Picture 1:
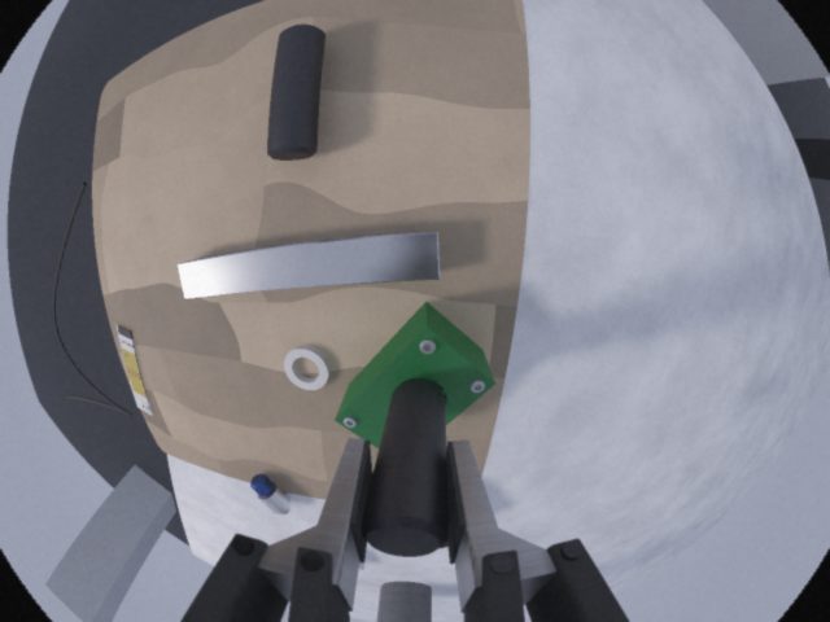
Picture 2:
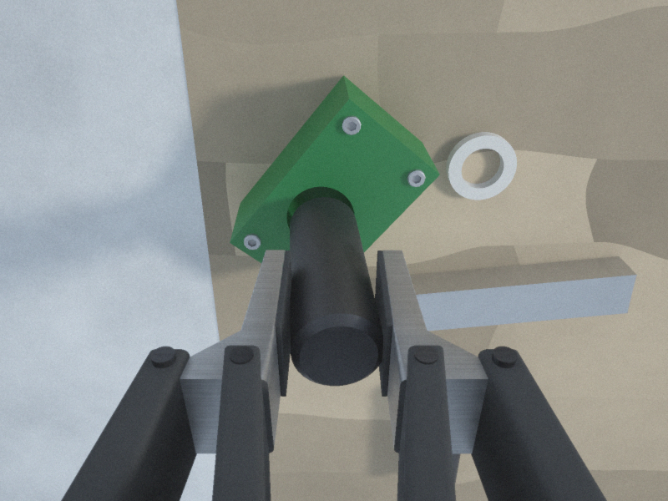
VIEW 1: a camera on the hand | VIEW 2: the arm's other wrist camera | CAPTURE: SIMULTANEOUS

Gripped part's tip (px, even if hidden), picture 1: (418, 399)
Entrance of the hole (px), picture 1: (419, 400)
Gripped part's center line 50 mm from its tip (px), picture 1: (407, 501)
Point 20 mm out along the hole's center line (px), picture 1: (418, 432)
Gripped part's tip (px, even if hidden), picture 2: (323, 224)
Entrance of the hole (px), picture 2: (320, 218)
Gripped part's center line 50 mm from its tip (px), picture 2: (334, 319)
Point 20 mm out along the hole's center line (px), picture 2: (321, 248)
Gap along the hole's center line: 0.19 cm
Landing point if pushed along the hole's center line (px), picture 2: (322, 222)
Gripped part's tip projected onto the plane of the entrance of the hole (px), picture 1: (418, 397)

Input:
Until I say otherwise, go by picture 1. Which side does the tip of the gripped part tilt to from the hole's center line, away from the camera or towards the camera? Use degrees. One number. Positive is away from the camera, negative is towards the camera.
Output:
1

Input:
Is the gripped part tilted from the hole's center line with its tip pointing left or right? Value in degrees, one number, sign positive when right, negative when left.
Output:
2

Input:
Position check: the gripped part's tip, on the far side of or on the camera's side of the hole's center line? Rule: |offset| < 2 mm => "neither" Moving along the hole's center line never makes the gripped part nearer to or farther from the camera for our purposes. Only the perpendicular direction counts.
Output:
neither

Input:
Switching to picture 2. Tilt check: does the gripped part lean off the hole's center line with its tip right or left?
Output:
Left

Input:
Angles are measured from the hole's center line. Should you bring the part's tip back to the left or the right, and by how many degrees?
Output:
The right, 2°
